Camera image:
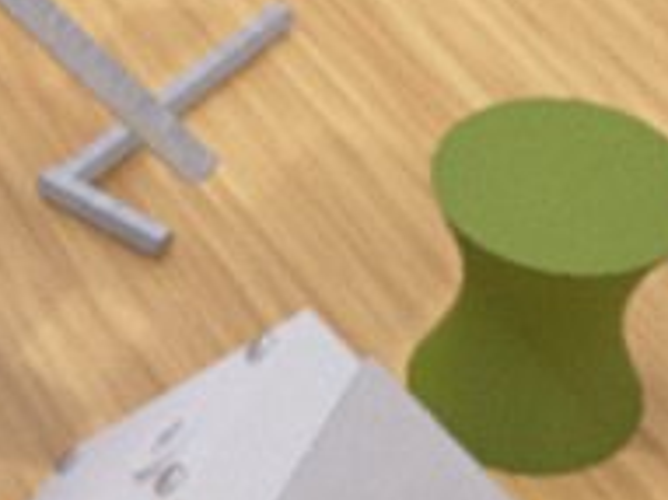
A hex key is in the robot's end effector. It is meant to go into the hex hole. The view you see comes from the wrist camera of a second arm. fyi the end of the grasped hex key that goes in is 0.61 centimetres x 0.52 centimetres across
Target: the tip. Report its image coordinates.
[206, 174]
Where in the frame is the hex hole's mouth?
[164, 436]
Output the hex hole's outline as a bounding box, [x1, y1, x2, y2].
[146, 420, 181, 453]
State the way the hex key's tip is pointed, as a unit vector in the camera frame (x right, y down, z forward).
[0.72, 0.66, 0.22]
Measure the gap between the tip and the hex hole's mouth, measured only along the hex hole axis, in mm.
16.2
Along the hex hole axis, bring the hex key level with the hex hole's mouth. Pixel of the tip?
[287, 259]
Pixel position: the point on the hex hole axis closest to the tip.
[73, 347]
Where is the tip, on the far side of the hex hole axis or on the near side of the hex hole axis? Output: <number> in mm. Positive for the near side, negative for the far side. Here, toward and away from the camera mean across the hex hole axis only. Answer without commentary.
-25.2
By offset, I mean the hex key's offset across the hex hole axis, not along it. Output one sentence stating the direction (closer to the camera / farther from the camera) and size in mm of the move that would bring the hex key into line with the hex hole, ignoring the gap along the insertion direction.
Move it 25.2 mm closer to the camera.
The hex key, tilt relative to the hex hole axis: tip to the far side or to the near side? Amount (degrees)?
1° to the near side
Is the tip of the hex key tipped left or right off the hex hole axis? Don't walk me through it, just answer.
Right
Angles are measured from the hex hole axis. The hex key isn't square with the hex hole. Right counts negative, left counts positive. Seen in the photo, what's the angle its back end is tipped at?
3°
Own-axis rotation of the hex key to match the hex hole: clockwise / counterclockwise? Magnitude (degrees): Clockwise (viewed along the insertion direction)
Hard to tell from this view: probably between 14° clockwise and 23° counterclockwise. I'd look again from closer, or from another side.
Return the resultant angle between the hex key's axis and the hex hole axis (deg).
3
